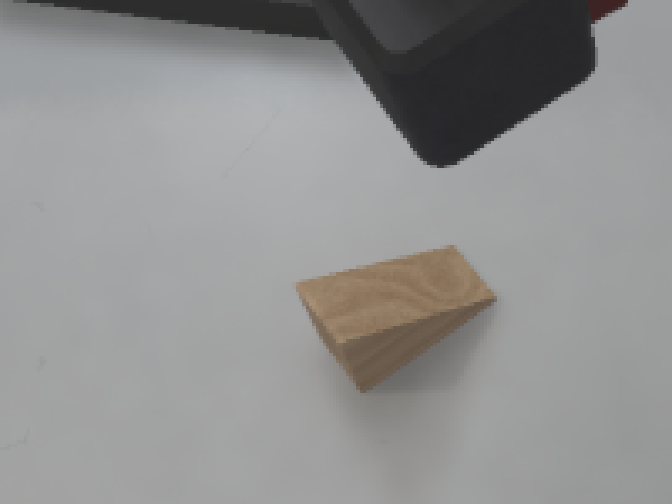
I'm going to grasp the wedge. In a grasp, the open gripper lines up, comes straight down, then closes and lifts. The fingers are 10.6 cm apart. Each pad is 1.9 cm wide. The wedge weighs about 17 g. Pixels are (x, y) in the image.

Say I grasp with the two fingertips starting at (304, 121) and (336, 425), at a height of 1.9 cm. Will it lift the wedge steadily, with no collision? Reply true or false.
true
